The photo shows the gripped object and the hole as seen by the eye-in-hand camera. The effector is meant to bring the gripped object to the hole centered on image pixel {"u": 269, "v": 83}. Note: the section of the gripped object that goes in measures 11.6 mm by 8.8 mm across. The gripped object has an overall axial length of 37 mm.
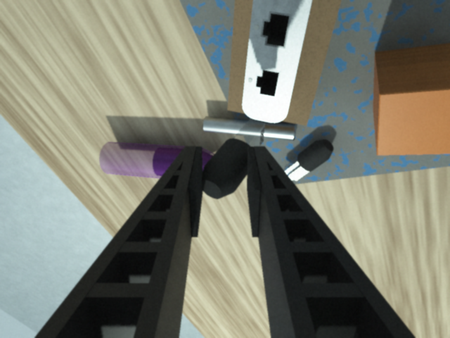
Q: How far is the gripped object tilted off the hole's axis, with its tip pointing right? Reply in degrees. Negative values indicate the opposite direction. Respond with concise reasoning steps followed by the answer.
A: Tip at (257, 131)
30 mm back along its center line: (220, 177)
If it were straight, that would be at (241, 180)
The difference has a component of 20.5 px left
At about 2.75 px/mm, that's 20.5 / 2.75 = 7.5 mm
Its tail end leans asin(7.5 / 30) = 14° that way, so its tip points right
Answer: +14
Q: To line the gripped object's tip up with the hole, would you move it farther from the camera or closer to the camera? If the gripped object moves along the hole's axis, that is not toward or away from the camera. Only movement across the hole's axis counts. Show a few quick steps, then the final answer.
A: Tip at (257, 131), hole at (269, 83)
Gap along the axis ≈ 23.9 mm
Pushed straight in, it lands at (267, 101)
Its miss has a component of 17.4 px farther from the camera
Scale that way ≈ 1.91 px/mm
Offset = 17.4 / 1.91 = 9.1 mm
Answer: Closer
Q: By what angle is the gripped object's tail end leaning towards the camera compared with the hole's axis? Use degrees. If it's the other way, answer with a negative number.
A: -6
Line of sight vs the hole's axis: 30°
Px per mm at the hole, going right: 2.2
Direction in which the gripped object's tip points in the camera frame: [0.51, -0.63, 0.59]
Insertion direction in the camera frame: [0.26, -0.67, 0.70]
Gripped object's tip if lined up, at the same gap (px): (258, 112)
